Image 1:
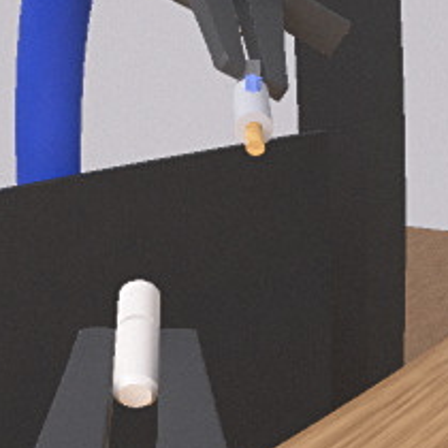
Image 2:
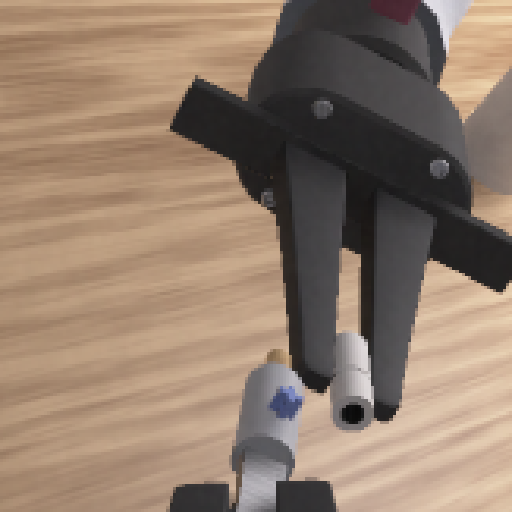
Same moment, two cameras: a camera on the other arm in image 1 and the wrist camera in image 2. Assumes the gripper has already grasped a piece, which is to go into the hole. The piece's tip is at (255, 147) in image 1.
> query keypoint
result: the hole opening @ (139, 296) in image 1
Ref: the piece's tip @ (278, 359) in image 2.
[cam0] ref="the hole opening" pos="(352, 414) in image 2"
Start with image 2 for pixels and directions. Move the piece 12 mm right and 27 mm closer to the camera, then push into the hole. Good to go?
Not yet. That move goes the wrong way. Swing the piece's rear end 3 deg right, pivoting on its tip. Shift the piece 12 mm right and 27 mm farther from the camera. Then slide it straight in.
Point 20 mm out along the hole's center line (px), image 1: (142, 239)
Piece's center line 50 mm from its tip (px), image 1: (248, 64)
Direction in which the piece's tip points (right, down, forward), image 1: [-0.05, 0.52, -0.85]
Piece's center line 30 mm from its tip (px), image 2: (262, 465)
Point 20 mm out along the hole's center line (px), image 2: (357, 473)
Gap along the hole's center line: 29 mm
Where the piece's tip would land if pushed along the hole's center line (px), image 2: (280, 282)
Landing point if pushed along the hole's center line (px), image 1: (269, 221)
